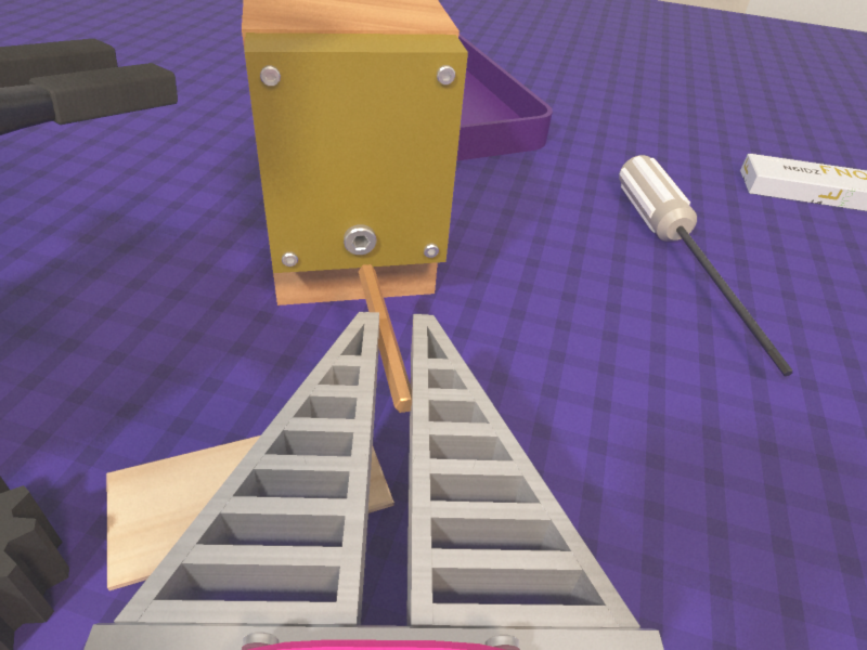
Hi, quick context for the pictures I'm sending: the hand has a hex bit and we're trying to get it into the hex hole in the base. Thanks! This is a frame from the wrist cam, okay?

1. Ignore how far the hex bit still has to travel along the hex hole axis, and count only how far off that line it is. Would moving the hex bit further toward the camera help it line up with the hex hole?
Yes
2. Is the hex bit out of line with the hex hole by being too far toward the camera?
No
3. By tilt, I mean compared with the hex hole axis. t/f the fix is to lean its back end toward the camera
false
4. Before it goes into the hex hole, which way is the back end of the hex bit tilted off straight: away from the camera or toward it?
The back end is tilted 4° toward the camera.
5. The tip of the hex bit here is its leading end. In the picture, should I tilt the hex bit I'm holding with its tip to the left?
No
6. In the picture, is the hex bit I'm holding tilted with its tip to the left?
Yes
